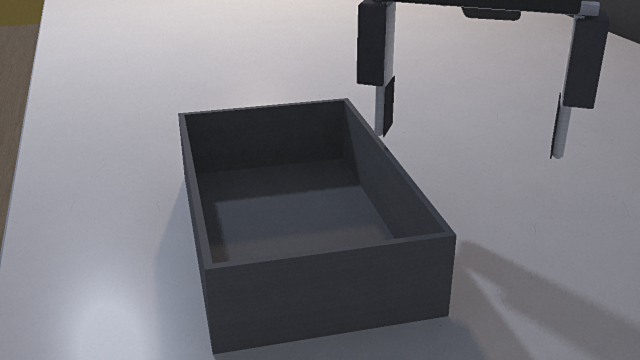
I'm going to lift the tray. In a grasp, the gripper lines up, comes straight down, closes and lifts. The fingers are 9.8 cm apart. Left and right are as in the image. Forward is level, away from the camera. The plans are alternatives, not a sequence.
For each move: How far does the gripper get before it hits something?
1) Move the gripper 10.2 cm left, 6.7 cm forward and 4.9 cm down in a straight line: About 1.6 cm
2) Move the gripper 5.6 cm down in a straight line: About 0.6 cm
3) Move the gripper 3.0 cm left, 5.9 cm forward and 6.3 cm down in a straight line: About 0.9 cm
